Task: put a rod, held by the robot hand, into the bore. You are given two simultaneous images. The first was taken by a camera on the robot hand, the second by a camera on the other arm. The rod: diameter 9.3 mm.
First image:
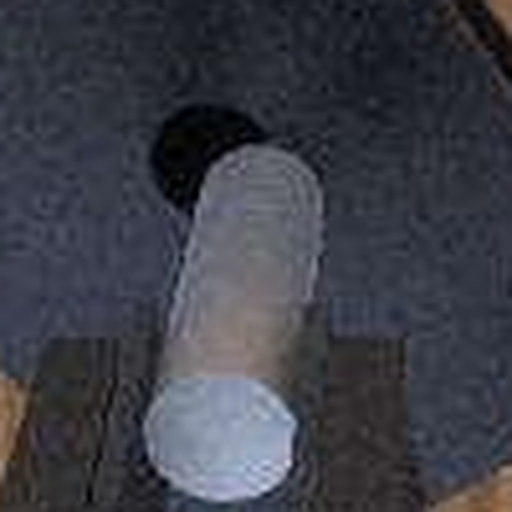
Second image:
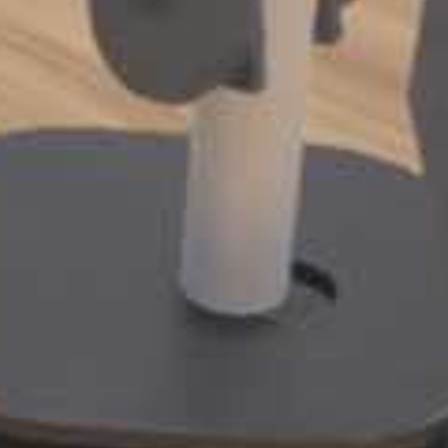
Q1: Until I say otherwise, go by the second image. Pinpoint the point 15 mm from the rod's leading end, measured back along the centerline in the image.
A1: [246, 136]

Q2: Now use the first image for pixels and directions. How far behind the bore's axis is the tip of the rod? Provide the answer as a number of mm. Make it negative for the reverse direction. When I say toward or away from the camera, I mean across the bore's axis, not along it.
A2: 2

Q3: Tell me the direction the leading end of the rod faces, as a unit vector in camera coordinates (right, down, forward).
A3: [0.01, -0.57, 0.82]

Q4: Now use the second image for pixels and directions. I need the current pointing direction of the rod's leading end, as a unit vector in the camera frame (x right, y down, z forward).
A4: [-0.01, 0.86, 0.51]

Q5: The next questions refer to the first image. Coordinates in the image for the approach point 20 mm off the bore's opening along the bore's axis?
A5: [183, 292]

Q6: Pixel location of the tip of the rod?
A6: [262, 202]

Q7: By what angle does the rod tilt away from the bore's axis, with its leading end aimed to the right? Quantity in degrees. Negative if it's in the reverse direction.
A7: 0

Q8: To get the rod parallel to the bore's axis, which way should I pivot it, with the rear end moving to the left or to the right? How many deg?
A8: 0 degrees

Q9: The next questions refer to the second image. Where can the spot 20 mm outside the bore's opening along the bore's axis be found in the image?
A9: [301, 91]

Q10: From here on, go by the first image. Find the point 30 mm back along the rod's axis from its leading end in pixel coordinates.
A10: [224, 417]

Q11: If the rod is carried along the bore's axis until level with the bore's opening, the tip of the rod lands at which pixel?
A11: [263, 195]

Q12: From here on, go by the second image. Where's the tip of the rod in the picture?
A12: [234, 284]

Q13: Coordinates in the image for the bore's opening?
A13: [282, 288]

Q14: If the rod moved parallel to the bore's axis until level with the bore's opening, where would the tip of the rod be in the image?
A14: [233, 294]

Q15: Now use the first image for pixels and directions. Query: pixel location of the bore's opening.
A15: [212, 164]

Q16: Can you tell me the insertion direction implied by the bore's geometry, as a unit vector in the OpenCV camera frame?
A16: [0.00, -0.57, 0.82]

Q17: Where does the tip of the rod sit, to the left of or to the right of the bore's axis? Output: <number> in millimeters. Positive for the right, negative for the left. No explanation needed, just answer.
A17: 4

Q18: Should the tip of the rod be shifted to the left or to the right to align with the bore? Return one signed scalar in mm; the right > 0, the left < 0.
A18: -4

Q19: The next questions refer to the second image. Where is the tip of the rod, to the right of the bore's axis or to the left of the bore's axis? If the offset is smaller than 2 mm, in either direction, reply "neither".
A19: left

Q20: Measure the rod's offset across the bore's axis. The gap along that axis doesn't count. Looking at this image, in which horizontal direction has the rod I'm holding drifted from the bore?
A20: To the left.

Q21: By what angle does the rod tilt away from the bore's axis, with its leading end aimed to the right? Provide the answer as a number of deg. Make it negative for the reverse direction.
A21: 0
